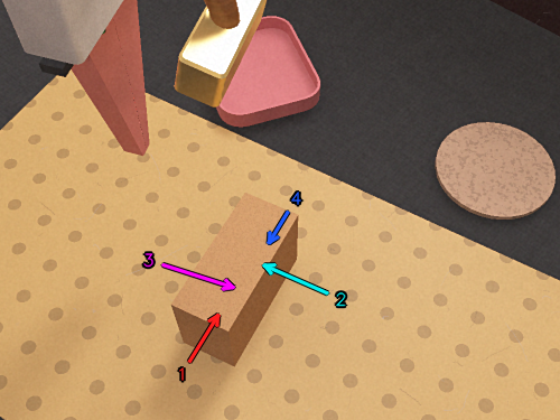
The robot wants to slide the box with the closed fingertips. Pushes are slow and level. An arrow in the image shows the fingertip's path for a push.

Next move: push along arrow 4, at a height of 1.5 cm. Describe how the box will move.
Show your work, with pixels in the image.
The push goes from [287, 212] to [269, 242].
In the image, it goes mostly down.
The center of mass is at [239, 279]. Projected to the push's height, it's at [241, 289].
The push's line passes through the center of mass.
Pushing down, through the center of mass, slides it with almost no turn.
Answer: It slides along with almost no turn.
